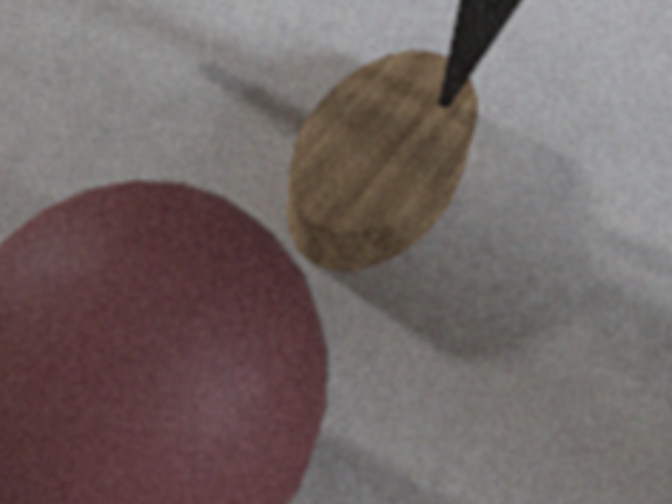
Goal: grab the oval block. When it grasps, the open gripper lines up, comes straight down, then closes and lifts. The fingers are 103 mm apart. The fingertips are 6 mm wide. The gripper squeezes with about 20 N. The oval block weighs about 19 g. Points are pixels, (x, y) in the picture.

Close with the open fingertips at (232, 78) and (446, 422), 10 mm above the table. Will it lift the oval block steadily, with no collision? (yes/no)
no
